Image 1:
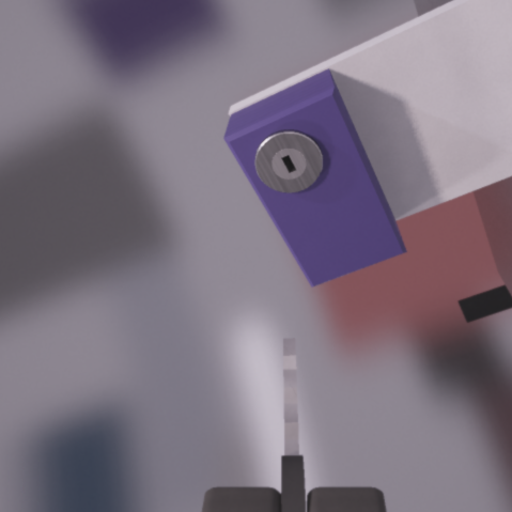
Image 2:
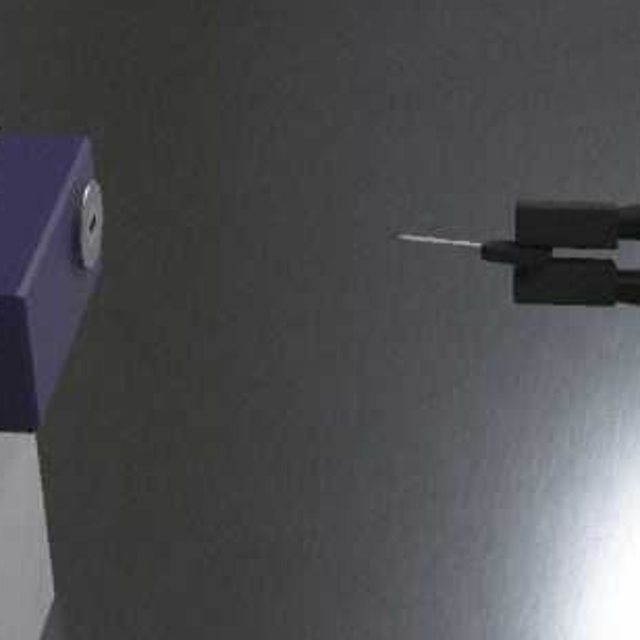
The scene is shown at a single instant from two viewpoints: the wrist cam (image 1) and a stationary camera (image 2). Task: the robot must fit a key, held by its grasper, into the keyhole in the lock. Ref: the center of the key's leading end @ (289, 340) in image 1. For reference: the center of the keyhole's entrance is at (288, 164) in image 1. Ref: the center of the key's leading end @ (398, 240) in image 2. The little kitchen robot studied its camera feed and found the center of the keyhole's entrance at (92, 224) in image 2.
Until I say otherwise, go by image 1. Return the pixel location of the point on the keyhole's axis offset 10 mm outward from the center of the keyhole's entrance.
(289, 176)
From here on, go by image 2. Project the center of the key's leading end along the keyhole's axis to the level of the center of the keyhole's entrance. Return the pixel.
(92, 224)
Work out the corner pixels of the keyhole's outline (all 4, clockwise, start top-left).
(94, 213), (95, 222), (90, 236), (89, 227)
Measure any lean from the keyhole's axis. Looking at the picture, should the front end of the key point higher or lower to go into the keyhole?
lower
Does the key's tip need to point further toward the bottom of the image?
Yes
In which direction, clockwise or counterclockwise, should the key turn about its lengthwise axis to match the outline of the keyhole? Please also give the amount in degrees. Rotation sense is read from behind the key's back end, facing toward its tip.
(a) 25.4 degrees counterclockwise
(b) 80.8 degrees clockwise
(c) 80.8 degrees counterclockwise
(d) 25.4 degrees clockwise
a
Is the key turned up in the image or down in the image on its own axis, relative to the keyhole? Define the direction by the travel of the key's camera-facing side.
up
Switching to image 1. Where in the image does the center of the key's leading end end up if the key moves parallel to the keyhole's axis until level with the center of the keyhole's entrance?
(288, 164)
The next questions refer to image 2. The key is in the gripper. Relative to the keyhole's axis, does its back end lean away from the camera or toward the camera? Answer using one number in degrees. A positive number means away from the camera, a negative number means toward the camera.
-10.2
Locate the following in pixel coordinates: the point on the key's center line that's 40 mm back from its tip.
(546, 255)
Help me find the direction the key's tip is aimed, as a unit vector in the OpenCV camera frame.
[-0.95, -0.09, 0.29]
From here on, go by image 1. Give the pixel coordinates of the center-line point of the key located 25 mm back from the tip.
(292, 474)
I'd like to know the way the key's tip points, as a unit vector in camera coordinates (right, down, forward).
[-0.03, -0.64, 0.77]
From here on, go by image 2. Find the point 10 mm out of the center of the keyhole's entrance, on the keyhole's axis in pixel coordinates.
(129, 226)
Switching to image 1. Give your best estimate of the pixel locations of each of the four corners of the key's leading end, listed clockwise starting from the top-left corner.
(283, 338), (295, 337), (295, 343), (283, 343)
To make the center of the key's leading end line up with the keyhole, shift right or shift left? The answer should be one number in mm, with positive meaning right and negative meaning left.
0
